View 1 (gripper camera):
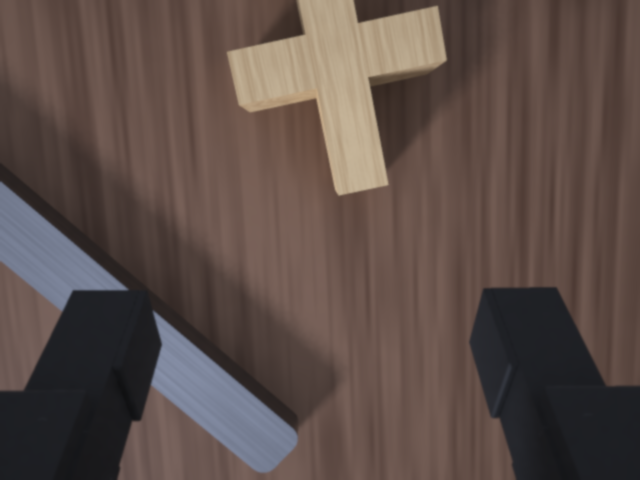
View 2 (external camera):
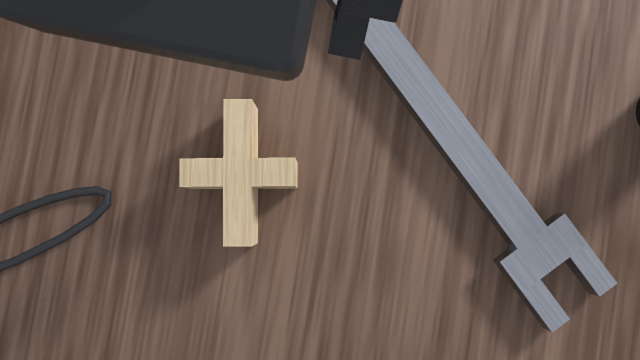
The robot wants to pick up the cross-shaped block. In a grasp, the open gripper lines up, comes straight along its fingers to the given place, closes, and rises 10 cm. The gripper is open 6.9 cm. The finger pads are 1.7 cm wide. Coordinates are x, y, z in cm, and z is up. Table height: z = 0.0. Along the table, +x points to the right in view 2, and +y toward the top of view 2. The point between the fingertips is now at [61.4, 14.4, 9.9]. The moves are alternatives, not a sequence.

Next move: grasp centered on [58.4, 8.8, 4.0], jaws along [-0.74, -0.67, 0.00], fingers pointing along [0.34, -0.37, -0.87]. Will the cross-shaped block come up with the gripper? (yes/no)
no

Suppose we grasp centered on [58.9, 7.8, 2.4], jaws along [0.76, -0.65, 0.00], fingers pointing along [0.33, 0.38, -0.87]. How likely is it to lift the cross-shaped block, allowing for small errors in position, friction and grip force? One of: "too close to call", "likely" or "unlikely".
too close to call

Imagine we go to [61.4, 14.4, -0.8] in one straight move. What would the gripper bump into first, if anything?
The table

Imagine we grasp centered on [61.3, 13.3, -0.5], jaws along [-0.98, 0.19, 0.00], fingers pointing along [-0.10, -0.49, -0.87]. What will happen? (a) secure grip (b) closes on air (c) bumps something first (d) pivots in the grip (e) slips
c

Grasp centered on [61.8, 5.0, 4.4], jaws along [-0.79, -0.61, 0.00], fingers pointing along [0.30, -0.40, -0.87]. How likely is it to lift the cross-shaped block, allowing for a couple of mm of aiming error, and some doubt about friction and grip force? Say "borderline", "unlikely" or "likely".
unlikely
